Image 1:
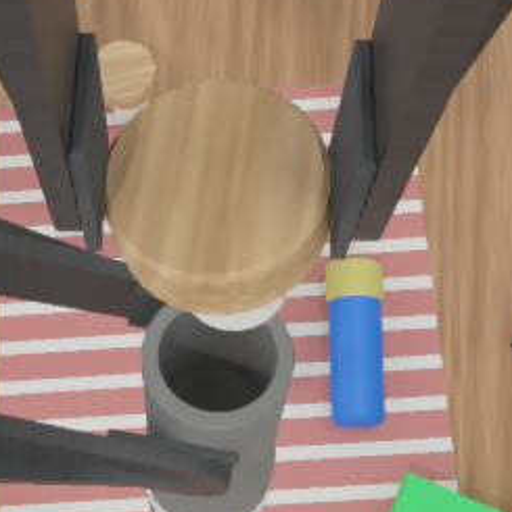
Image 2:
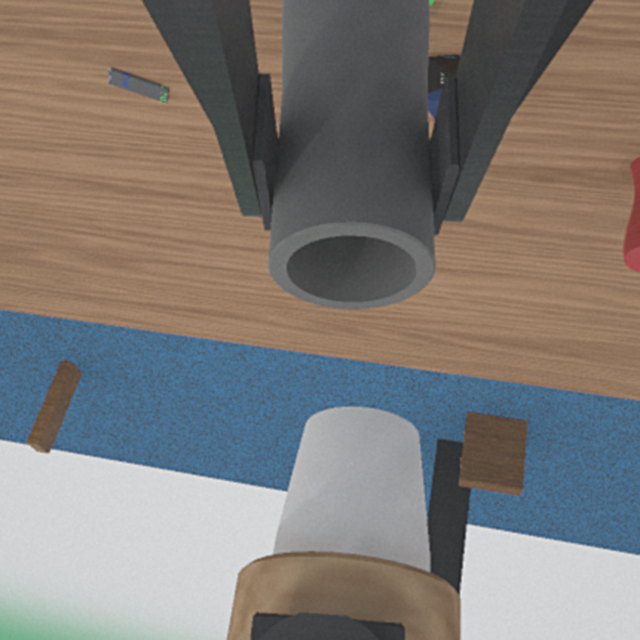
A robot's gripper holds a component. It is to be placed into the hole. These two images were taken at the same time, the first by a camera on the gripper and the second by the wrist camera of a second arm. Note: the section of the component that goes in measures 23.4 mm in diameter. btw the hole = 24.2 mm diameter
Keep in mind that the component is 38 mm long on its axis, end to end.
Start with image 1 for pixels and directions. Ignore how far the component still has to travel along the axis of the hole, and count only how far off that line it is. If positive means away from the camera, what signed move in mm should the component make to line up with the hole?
-2 mm
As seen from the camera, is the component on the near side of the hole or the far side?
far
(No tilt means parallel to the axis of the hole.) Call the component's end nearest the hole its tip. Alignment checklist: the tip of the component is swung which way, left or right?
right
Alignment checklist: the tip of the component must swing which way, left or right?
left
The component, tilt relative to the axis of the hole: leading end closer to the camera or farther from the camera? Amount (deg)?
Farther, 4°
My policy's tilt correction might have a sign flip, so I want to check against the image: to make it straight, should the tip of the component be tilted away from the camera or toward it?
The tip should be tilted toward the camera.
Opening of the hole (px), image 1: [217, 355]
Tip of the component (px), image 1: [235, 279]
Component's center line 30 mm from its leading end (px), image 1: [219, 201]
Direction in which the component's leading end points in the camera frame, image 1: [0.13, 0.37, 0.92]
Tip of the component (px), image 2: [361, 433]
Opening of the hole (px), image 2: [351, 271]
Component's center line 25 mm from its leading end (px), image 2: [348, 589]
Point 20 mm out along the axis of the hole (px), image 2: [349, 371]
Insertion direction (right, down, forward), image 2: [0.03, -0.87, 0.50]
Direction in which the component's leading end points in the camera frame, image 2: [0.11, -0.80, 0.59]
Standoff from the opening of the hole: 30 mm
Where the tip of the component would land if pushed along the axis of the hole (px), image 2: [363, 276]
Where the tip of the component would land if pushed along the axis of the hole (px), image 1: [228, 346]
